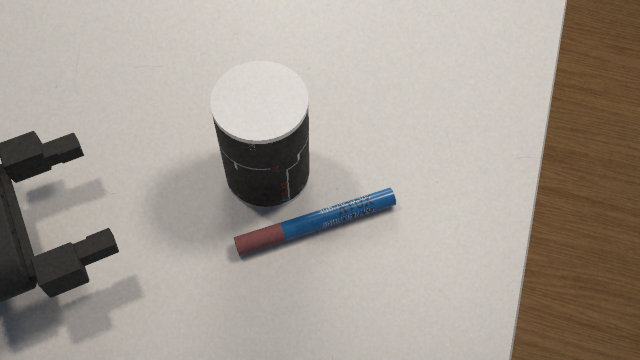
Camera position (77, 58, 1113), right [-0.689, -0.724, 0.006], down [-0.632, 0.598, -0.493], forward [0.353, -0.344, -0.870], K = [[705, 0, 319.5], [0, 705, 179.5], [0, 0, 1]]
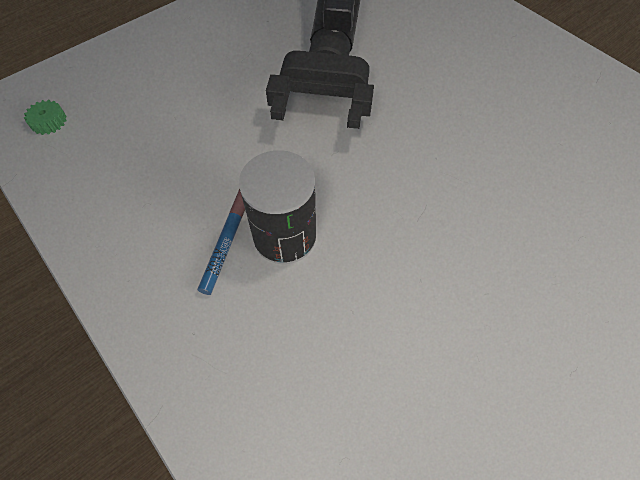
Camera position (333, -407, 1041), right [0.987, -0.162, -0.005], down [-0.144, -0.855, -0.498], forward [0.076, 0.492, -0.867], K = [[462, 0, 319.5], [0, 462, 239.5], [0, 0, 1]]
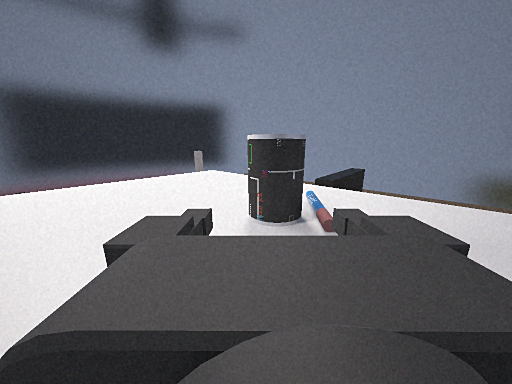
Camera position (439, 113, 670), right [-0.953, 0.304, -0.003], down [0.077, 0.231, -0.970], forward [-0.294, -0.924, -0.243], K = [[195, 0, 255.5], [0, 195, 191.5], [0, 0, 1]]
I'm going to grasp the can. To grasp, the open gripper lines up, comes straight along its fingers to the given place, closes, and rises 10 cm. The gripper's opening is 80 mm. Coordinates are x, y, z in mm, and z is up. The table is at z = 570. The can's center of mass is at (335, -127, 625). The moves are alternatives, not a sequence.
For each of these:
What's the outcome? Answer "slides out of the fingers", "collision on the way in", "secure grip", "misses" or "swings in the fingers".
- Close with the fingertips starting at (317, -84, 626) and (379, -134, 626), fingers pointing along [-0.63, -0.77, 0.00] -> slides out of the fingers
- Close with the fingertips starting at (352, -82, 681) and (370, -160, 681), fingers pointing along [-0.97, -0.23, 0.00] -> slides out of the fingers
